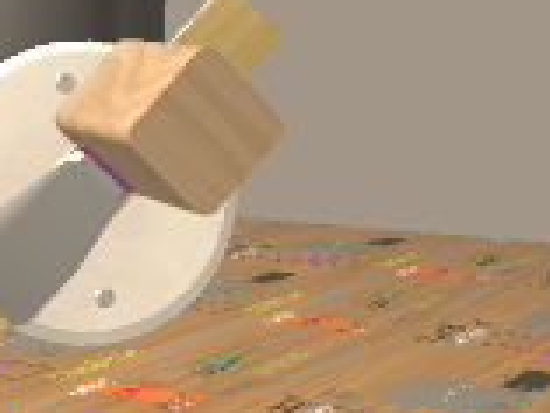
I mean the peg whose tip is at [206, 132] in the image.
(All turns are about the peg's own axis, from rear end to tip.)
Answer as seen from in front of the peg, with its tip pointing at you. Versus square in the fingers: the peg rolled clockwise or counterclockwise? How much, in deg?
2° counterclockwise
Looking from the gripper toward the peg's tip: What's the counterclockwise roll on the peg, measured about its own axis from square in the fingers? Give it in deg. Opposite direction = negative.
-2
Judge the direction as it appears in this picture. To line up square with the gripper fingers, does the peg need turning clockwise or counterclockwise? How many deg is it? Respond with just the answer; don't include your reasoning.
2° clockwise
